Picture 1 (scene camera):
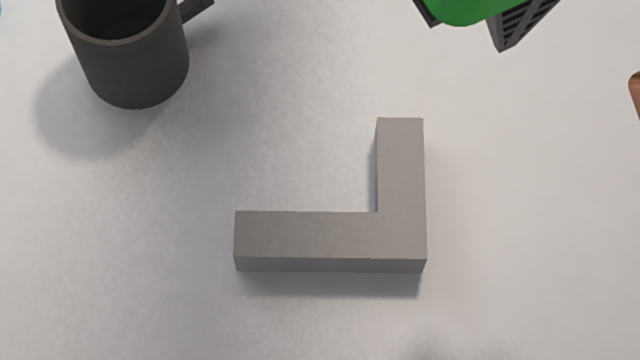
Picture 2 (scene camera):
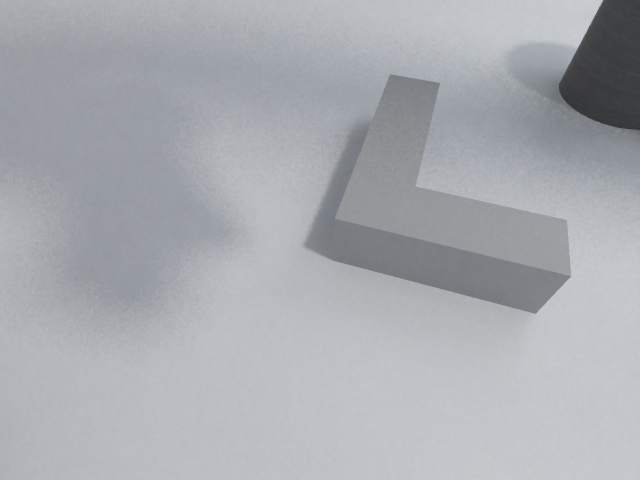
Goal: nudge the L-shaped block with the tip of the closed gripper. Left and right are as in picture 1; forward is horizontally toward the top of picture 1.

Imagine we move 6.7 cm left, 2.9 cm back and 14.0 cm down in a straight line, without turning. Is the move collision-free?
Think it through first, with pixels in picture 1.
Path of the gripper's tip: (504, 46) to (354, 203)
Height above the table: 18.7 cm to 4.7 cm
Nothing is in the way.
Answer: Yes.
